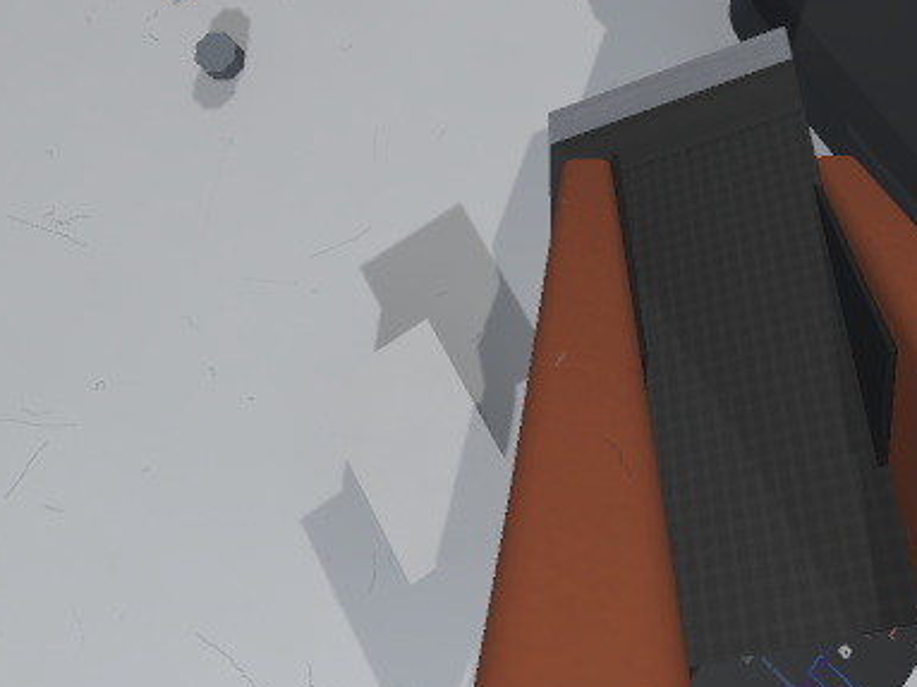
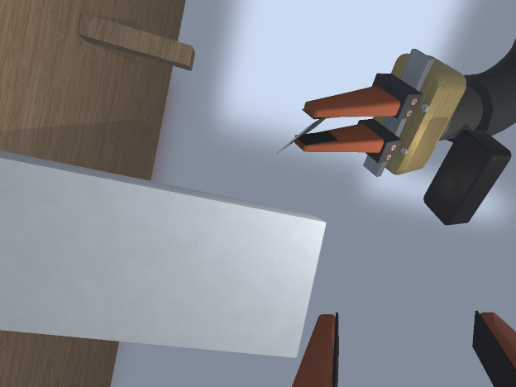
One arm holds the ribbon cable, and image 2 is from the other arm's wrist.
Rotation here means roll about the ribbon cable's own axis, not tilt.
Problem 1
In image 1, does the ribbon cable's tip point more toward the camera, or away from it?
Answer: away
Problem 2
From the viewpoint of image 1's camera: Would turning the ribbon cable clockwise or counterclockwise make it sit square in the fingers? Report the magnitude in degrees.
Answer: clockwise, 29°
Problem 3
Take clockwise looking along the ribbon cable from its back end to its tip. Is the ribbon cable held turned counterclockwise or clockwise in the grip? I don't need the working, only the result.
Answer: counterclockwise
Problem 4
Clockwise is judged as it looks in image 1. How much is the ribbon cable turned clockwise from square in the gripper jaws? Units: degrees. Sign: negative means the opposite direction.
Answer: -29
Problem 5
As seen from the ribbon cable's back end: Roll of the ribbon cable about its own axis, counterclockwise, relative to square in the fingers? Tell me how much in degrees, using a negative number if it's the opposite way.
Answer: 29
